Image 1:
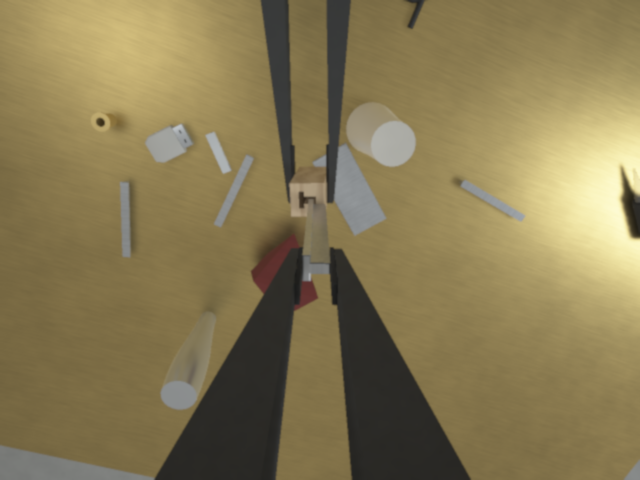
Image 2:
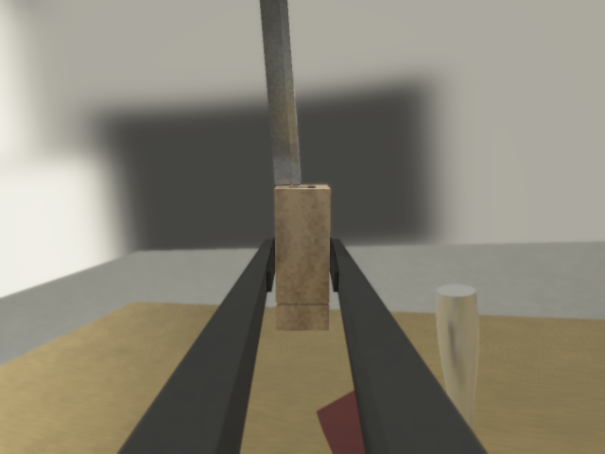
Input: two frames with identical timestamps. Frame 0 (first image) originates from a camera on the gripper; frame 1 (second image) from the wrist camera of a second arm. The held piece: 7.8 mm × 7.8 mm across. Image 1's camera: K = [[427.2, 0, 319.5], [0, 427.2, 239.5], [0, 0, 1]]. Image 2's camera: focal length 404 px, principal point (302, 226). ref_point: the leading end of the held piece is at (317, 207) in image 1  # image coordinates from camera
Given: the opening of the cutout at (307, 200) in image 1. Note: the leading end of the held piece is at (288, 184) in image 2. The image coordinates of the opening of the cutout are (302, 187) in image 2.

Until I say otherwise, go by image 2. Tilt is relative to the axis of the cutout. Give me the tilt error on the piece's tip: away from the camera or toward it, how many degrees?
Away from the camera, 3.2°
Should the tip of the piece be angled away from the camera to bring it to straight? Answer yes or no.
no
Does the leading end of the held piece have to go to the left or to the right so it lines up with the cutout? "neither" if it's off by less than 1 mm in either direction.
right
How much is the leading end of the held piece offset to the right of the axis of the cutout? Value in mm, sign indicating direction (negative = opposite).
-4.4
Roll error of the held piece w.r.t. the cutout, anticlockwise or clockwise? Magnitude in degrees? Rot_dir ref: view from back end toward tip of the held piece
clockwise, 2.1°
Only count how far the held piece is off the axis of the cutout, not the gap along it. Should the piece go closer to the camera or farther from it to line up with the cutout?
Closer
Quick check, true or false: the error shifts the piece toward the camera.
False
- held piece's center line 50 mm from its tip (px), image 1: (316, 237)
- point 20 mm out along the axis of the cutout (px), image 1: (303, 212)
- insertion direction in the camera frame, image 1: [0.06, -0.34, 0.94]
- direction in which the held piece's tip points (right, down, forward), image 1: [0.00, -0.29, 0.96]
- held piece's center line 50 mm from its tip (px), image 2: (274, 6)
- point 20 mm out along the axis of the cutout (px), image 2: (302, 118)
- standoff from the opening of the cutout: 0.5 mm
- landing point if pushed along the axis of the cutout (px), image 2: (288, 186)
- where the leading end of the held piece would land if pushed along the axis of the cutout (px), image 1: (317, 207)
